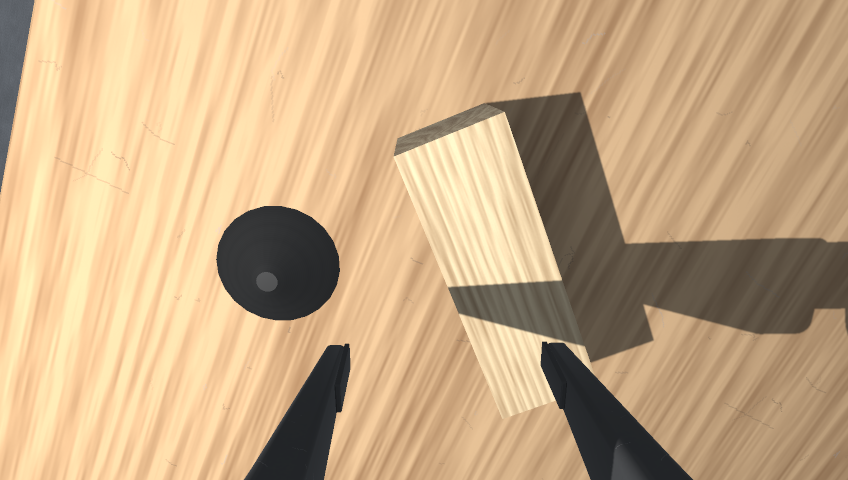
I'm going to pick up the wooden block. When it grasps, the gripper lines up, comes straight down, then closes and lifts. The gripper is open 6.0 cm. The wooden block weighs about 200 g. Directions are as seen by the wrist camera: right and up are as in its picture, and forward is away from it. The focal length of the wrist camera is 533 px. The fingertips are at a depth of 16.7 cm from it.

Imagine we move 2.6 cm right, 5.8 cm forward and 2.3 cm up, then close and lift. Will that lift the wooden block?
Yes
